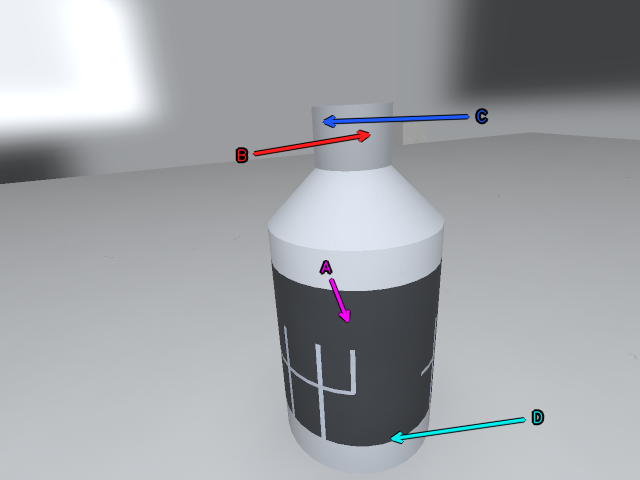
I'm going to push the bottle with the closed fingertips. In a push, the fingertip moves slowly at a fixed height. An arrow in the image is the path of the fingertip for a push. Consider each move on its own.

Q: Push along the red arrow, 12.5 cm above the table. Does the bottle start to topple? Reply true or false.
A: true

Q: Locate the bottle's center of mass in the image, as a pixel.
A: [355, 307]

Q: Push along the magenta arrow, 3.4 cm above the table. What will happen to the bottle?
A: It slides along, and stays upright.
